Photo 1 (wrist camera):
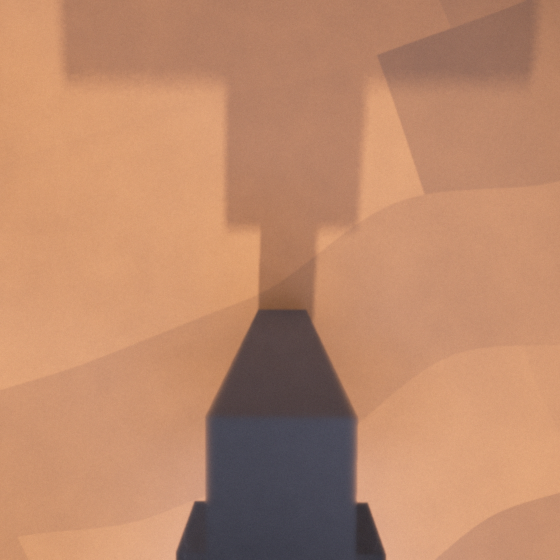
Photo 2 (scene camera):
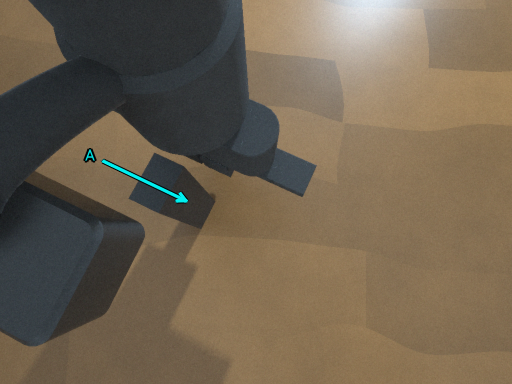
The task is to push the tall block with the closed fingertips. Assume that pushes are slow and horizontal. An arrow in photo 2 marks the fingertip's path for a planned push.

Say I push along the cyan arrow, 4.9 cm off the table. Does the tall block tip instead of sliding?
Yes
